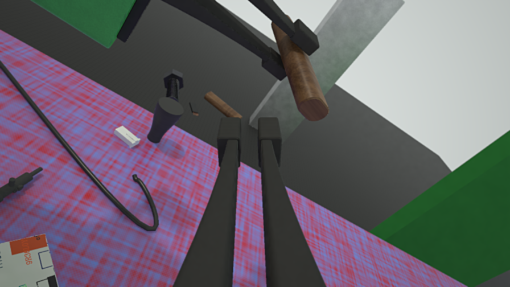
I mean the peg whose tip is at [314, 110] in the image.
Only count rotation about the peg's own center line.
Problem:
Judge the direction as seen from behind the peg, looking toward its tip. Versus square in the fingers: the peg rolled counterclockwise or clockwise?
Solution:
counterclockwise

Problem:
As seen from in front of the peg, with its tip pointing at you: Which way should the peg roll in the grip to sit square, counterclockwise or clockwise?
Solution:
counterclockwise

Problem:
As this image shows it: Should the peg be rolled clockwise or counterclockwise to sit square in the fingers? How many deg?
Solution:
14 degrees counterclockwise
